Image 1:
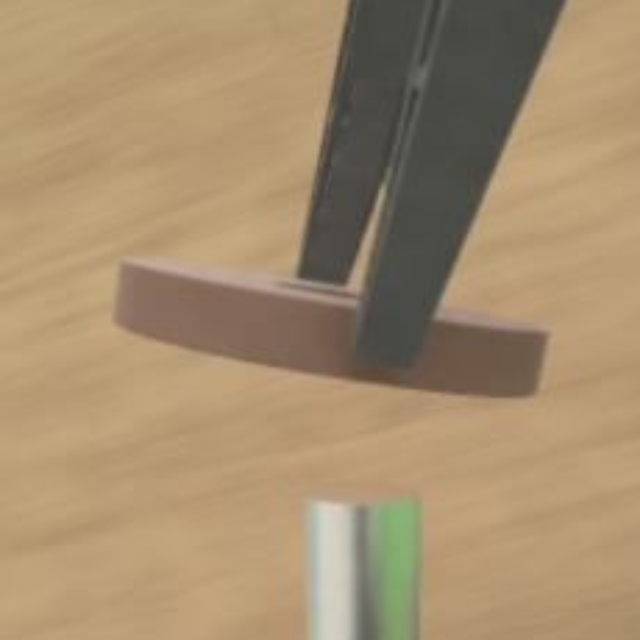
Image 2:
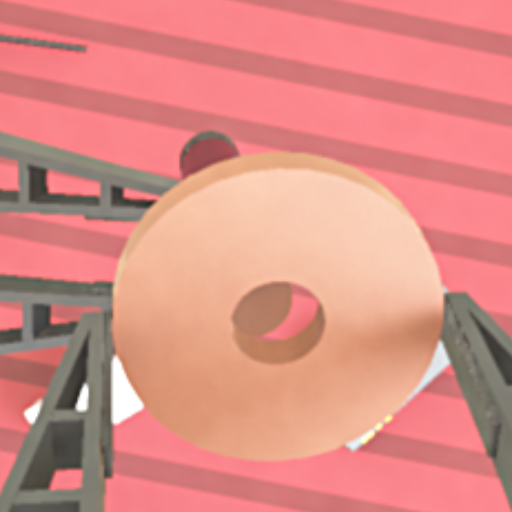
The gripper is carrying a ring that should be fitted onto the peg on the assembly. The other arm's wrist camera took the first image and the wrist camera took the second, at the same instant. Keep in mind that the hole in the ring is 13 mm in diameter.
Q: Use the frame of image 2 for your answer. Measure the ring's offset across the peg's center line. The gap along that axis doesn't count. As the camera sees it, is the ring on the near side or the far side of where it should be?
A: the near side
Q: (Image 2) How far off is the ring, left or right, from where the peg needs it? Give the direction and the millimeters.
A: 3 mm right
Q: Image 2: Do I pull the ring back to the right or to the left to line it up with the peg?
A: left
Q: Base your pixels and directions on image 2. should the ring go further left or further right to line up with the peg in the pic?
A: further left
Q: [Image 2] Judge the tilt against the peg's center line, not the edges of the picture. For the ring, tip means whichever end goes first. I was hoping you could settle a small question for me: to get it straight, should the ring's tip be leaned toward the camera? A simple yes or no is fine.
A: No
